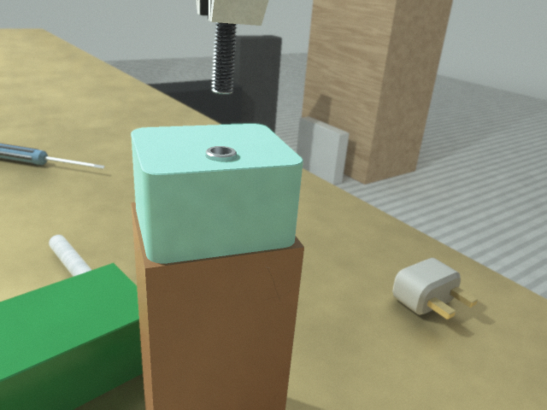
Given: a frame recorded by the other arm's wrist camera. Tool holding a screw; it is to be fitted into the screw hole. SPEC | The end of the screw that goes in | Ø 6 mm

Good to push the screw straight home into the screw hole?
Yes. It's lined up and straight, so slide it straight in.

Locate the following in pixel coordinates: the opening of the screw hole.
(221, 150)

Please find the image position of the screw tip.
(222, 91)

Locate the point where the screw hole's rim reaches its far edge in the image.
(221, 147)

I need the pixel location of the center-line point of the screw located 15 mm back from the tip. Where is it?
(225, 34)

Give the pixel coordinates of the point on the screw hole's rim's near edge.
(221, 154)

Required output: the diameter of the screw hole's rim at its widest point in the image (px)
22 px

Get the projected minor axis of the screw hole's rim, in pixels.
7 px

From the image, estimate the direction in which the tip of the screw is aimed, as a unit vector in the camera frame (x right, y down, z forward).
[-0.11, 0.89, 0.44]

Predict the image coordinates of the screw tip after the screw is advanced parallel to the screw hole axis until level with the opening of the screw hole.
(221, 150)

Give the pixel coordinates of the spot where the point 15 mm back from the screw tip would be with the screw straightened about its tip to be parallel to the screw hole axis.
(223, 34)
